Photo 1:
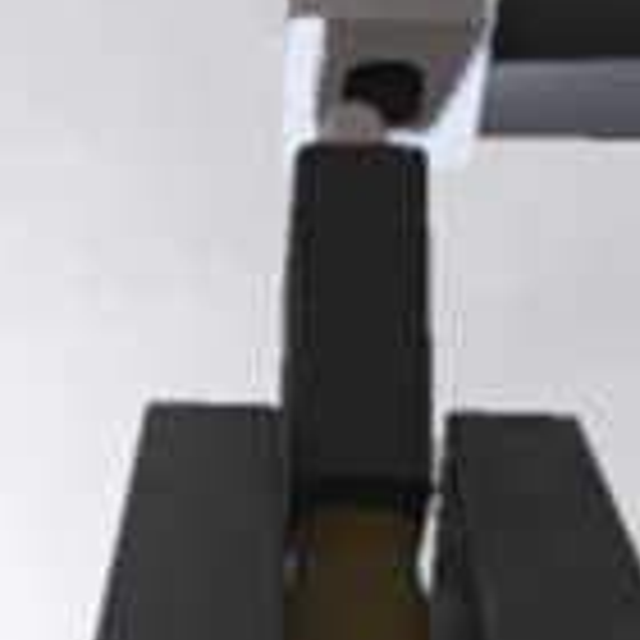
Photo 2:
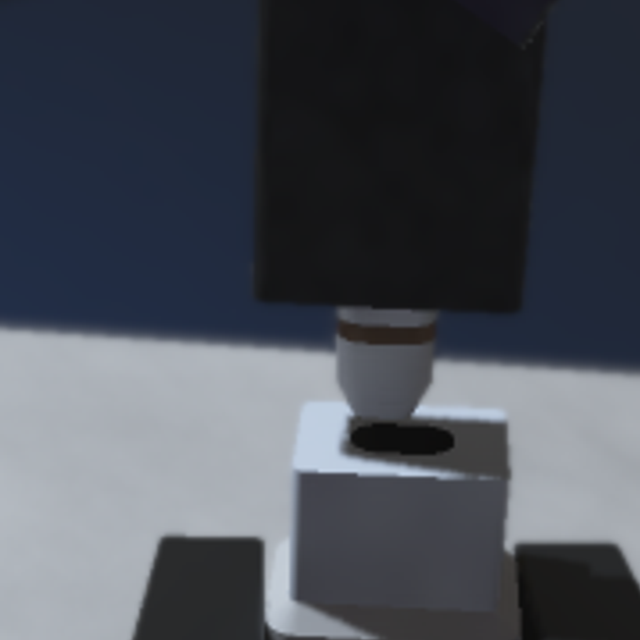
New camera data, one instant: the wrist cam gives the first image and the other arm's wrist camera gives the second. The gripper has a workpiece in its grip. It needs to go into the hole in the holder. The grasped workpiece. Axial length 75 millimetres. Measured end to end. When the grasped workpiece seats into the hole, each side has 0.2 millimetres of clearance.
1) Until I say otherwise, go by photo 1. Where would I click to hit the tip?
(351, 124)
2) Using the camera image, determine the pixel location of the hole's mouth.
(382, 95)
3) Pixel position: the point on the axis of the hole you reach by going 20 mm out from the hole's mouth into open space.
(384, 371)
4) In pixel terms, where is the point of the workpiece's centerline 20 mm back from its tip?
(352, 401)
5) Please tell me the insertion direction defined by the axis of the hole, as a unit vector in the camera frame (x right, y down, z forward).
[0.04, -0.88, 0.47]
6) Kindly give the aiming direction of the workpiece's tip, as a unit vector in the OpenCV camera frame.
[0.04, -0.88, 0.47]
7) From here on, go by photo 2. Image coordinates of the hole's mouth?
(402, 439)
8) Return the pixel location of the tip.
(382, 410)
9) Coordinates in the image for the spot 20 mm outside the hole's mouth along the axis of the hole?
(421, 116)
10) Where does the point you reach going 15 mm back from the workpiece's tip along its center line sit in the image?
(394, 174)
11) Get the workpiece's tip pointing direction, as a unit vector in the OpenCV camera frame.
[0.00, 0.86, 0.51]
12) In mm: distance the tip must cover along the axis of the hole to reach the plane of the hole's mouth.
1.2 mm
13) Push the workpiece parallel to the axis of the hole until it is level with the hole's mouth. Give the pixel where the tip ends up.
(381, 427)
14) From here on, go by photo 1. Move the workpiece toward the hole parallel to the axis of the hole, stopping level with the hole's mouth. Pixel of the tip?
(351, 109)
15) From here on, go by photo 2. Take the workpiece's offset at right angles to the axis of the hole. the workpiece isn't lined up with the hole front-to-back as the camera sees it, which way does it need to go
forward, toward the camera
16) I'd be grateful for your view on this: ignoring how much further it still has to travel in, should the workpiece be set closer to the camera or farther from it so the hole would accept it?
closer
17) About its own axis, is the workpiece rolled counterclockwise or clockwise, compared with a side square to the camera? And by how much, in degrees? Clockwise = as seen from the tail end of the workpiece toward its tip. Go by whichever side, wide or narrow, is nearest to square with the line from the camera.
2 deg clockwise
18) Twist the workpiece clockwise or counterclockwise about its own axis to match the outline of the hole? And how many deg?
2 deg counterclockwise
